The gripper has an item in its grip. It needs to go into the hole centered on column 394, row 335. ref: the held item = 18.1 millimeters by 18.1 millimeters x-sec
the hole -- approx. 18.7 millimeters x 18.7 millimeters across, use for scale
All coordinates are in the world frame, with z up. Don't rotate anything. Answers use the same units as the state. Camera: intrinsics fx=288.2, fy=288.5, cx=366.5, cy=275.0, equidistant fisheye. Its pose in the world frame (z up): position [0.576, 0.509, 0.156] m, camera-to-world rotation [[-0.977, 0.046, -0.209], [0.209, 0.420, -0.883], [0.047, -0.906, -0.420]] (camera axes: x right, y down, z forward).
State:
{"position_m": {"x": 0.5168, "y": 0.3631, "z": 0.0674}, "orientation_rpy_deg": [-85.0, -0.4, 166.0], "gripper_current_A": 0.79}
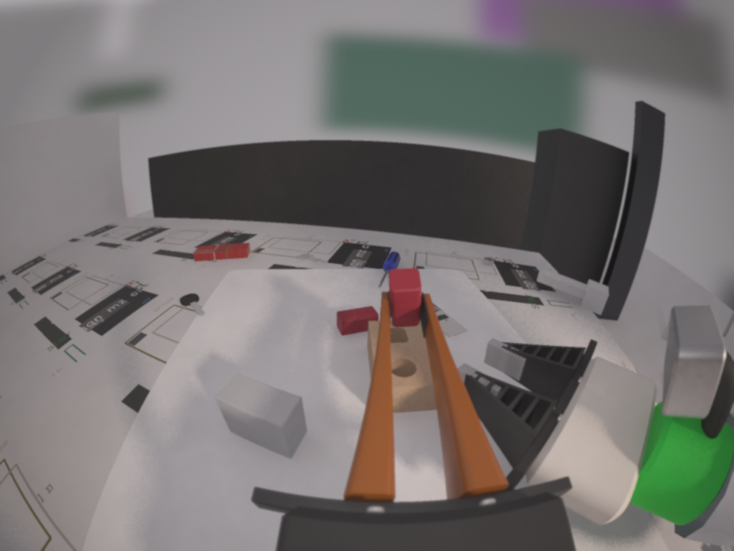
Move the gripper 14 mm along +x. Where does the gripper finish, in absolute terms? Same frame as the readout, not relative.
{"x": 0.5308, "y": 0.3631, "z": 0.0674}
